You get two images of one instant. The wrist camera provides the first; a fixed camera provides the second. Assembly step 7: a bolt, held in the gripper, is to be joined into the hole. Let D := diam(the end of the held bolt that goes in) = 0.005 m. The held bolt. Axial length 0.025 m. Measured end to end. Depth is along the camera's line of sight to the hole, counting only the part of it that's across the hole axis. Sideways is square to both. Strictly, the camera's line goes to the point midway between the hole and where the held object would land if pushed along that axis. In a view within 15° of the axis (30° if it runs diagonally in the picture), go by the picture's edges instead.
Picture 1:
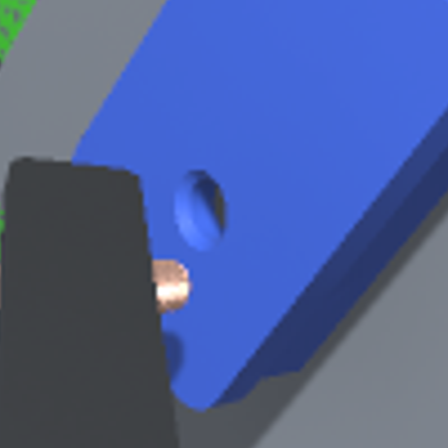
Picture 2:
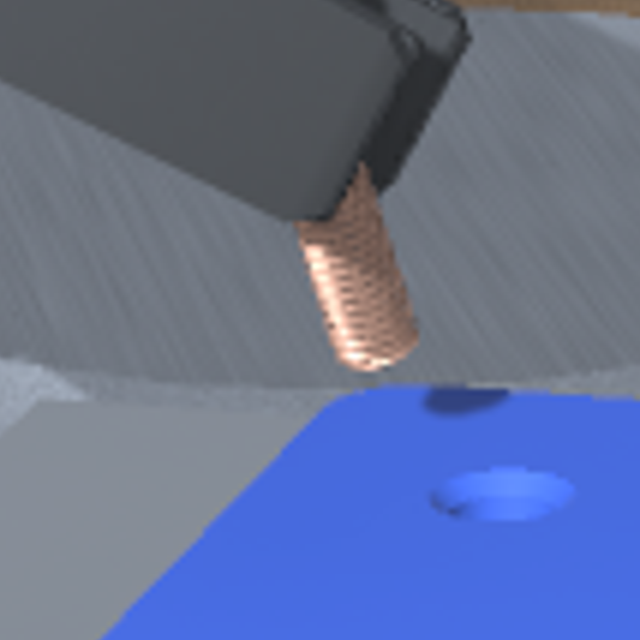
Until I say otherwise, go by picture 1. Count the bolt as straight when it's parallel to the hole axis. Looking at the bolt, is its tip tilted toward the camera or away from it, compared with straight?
away
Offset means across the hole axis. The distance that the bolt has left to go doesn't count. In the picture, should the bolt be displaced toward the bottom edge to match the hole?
No
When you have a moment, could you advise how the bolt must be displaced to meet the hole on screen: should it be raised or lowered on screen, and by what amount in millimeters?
Raised, 6.7 mm
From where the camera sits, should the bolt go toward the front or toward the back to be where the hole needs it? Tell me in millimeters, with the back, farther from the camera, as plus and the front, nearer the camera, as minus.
+3.0 mm
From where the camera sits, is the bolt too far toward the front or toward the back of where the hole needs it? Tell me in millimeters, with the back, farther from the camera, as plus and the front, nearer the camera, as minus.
-3.0 mm
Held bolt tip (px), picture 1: (170, 284)
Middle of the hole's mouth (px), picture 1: (200, 210)
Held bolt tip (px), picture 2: (378, 346)
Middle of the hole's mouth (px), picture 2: (502, 495)
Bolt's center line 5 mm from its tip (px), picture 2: (354, 273)
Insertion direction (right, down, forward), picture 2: [0.01, 0.94, 0.35]
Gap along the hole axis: 8.0 mm
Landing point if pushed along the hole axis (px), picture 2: (383, 480)
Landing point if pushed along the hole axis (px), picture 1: (230, 274)
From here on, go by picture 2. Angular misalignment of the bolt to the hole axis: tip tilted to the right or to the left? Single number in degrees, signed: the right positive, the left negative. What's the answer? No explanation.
13
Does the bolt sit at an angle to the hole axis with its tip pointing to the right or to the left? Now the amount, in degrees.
Right, 13 degrees
